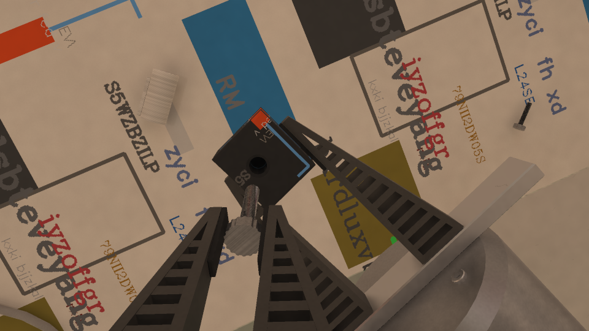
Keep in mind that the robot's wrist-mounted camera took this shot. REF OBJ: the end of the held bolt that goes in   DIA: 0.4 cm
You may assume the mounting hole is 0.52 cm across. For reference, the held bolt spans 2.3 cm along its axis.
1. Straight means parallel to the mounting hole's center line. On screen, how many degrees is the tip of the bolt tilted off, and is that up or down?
17°, up
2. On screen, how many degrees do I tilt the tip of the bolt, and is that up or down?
17°, down
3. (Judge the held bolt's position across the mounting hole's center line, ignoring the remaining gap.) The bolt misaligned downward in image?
Yes
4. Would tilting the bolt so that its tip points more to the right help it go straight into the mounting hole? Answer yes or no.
no
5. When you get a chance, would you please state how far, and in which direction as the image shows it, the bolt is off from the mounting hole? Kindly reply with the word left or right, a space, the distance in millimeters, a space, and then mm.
left 2 mm
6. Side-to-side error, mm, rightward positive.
-2 mm
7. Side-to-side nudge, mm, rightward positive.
2 mm
